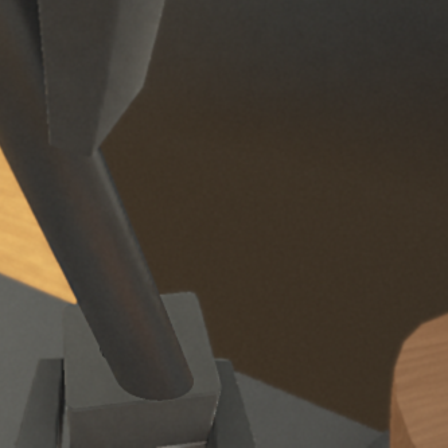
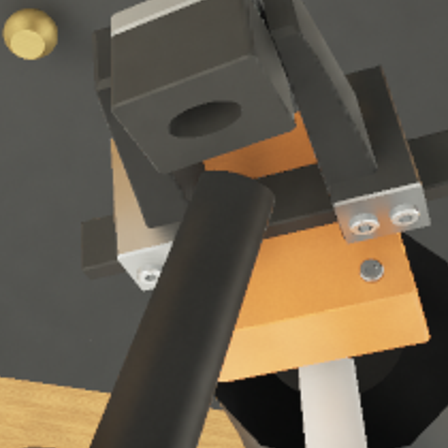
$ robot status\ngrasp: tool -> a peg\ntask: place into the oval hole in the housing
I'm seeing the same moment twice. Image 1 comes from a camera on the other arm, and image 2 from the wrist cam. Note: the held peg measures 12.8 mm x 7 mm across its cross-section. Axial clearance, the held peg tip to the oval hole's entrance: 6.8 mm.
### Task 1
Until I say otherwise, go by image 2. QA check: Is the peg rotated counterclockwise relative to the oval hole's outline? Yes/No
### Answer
No

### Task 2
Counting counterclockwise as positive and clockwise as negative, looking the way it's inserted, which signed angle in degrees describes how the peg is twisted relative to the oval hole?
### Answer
-30°

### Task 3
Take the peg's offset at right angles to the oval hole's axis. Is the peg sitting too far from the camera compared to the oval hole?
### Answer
Yes

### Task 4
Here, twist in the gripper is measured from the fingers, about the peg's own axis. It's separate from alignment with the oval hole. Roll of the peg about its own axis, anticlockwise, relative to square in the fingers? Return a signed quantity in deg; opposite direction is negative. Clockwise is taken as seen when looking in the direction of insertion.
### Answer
1

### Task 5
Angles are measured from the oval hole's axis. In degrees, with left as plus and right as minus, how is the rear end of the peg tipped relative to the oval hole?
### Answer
+21°

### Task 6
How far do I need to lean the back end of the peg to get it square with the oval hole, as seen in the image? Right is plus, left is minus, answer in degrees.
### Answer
21°
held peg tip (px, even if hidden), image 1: [155, 380]
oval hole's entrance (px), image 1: [137, 345]
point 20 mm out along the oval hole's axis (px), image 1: [142, 272]
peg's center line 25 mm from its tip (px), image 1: [100, 261]
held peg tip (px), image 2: [238, 184]
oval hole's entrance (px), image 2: [204, 119]
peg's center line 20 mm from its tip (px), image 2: [202, 282]
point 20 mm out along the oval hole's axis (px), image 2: [215, 220]
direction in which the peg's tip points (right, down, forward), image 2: [0.36, -0.62, 0.70]
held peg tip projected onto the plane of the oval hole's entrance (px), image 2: [234, 153]
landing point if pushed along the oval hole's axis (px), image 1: [152, 402]

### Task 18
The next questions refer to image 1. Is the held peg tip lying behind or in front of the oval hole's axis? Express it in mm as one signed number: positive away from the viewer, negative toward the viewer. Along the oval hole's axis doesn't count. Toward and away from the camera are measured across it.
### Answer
-9.5

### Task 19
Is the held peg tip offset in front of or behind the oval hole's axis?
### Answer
in front
